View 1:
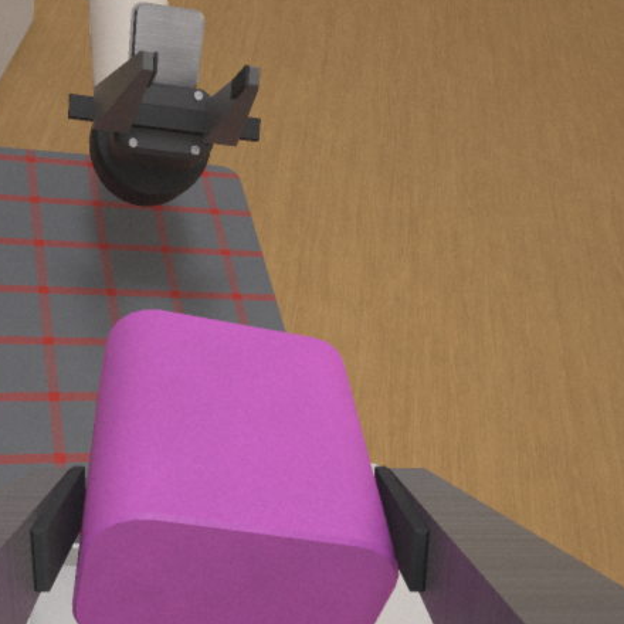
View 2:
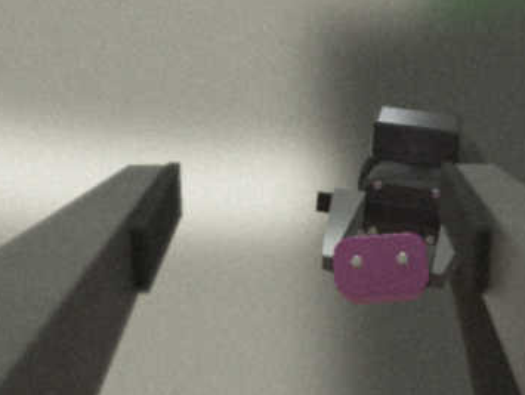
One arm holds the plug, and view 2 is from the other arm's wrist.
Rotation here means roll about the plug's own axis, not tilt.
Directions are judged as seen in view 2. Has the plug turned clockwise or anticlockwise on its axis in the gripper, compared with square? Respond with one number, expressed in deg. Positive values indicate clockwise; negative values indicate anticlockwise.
-13
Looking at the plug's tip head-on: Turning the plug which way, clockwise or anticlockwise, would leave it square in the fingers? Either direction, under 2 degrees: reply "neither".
clockwise
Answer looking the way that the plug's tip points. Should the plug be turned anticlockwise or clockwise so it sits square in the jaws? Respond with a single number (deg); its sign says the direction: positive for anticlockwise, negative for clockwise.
13
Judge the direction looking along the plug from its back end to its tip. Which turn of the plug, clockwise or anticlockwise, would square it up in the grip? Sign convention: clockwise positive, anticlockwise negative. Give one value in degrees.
-13
